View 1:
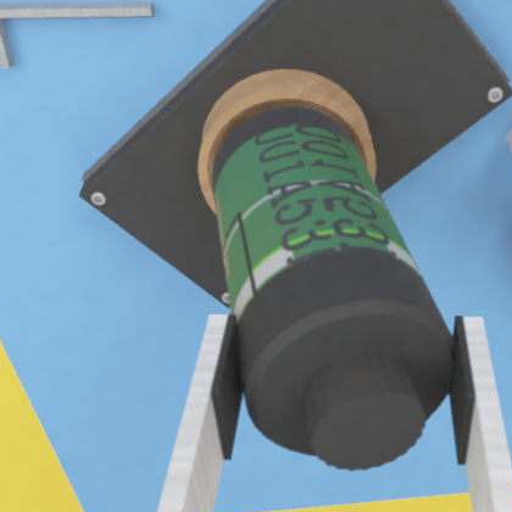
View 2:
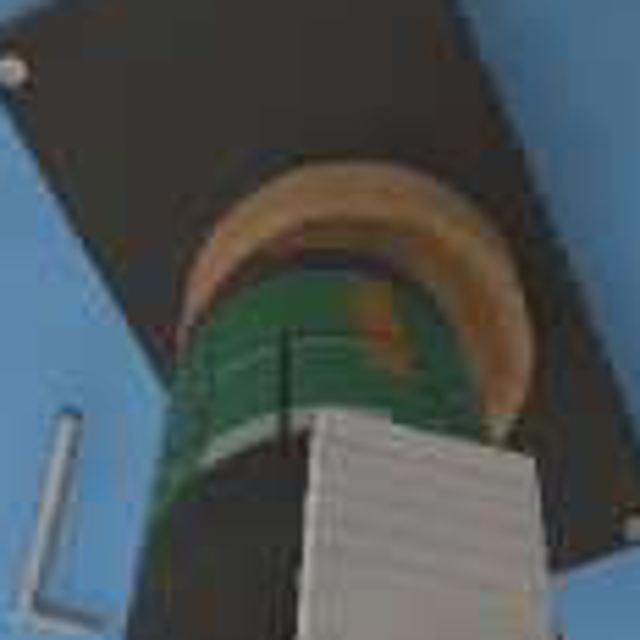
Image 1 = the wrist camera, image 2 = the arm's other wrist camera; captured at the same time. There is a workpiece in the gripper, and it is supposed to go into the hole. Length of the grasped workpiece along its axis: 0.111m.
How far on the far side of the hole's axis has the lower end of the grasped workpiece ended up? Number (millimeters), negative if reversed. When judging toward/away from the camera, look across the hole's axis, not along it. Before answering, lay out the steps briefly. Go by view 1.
View 1: leading end at [285, 173], hole at [287, 173]
View 2: leading end at [320, 385], hole at [355, 361]
Let g be the gap along the axis, d the offset away from view 1's camera, and s the offset to the right in view 1
s ≈ -0.6 mm
In view 1 it looks 0.1 mm out along the axis: 0.5 g + 0.87 d = 0.1
In view 2 it looks -5.9 mm across the axis (right is positive): 0.95 d + 0.31 s = -5.9
Solving: g = 10.7 mm, d = -6.0 mm
Answer: -6.0
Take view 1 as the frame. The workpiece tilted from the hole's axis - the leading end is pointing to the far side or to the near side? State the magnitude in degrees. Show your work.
Leading end at [285, 173]
50 mm back along its center line: [314, 262]
If it were straight, that would be at [289, 265]
The difference has a component of 0.6 px to the near side
At about 2.88 px/mm, that's 0.6 / 2.88 = 0.2 mm
Its back end leans asin(0.2 / 50) = 0° that way
Answer: 0°
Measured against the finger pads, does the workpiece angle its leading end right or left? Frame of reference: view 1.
left
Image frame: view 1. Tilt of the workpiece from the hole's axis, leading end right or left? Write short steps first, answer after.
Leading end at [285, 173]
50 mm back along its center line: [314, 262]
If it were straight, that would be at [289, 265]
The difference has a component of 25.5 px right
At about 3.62 px/mm, that's 25.5 / 3.62 = 7.0 mm
Its back end leans asin(7.0 / 50) = 8° that way, so its leading end points left
Answer: left
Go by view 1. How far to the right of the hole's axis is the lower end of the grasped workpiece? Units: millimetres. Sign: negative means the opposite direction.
-0.6
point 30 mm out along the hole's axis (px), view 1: [289, 221]
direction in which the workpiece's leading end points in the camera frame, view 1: [-0.20, -0.59, 0.78]
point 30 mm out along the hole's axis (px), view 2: [357, 450]
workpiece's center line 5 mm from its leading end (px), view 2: [321, 395]
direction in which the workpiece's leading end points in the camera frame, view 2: [-0.01, -0.40, 0.92]
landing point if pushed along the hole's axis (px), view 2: [321, 356]
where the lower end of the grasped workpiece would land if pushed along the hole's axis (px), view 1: [285, 158]
